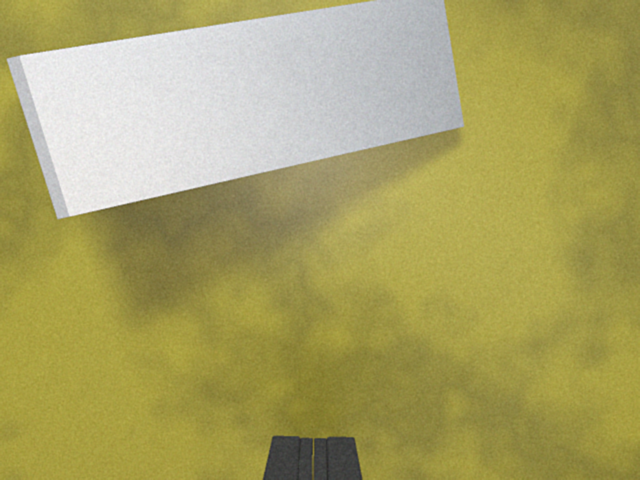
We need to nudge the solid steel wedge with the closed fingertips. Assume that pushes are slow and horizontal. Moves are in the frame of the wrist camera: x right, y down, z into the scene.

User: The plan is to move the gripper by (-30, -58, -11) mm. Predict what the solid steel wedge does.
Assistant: It slides, and turns clockwise by about 20° (seen from above).
